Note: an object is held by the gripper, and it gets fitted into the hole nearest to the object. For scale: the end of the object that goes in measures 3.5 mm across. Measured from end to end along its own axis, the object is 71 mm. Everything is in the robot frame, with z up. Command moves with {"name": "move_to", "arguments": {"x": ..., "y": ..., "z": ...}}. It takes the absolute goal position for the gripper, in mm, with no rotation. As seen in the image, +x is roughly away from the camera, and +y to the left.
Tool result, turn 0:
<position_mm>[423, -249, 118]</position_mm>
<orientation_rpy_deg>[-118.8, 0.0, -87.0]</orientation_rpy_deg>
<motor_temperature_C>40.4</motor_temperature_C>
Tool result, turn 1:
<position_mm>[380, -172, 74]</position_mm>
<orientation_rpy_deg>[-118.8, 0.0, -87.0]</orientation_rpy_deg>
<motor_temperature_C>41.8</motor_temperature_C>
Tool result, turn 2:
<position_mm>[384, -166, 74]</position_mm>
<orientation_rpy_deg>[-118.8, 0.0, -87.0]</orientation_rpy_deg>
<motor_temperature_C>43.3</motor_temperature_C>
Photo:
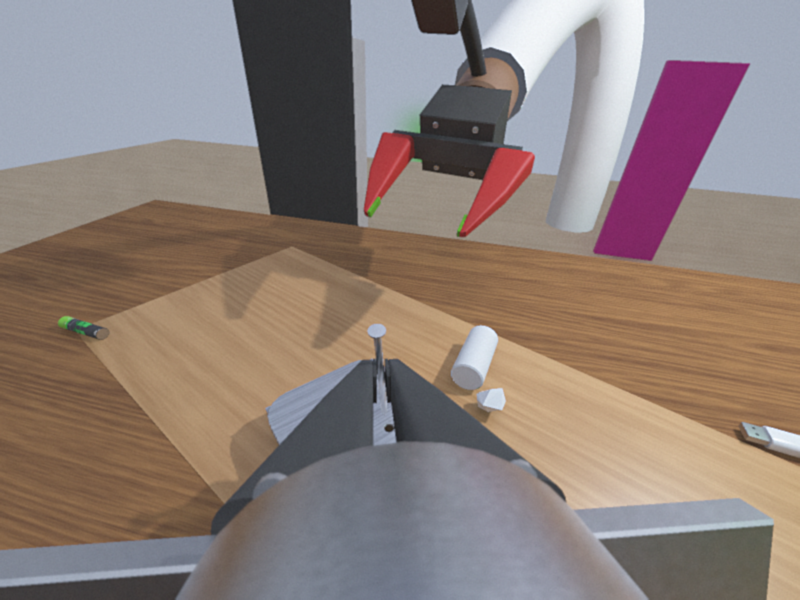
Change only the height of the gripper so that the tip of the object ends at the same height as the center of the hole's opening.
{"name": "move_to", "arguments": {"x": 384, "y": -166, "z": 62}}
